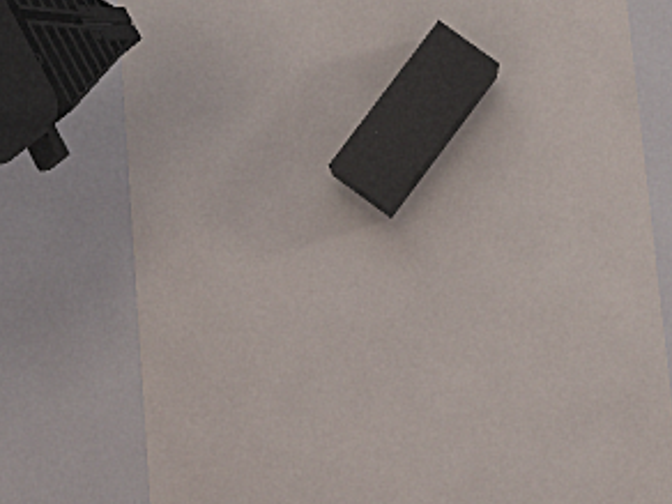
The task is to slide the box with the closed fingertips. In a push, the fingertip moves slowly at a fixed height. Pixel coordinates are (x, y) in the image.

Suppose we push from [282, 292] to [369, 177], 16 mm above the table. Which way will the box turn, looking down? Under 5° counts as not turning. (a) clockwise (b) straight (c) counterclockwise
b

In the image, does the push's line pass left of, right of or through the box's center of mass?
Through it

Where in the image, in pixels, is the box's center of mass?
[414, 120]

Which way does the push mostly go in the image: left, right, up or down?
up
